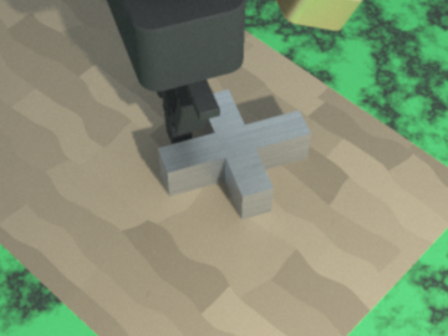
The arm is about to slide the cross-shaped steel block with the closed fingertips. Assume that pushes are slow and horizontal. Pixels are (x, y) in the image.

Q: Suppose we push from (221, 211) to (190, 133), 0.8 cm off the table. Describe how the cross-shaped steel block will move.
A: It slides, and turns clockwise by about 45° (seen from above).
